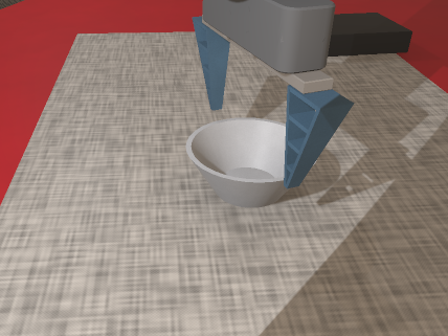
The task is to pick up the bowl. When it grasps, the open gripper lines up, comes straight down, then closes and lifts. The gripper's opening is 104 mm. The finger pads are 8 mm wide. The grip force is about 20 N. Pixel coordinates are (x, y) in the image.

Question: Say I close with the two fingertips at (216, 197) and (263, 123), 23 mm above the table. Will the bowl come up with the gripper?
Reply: Yes
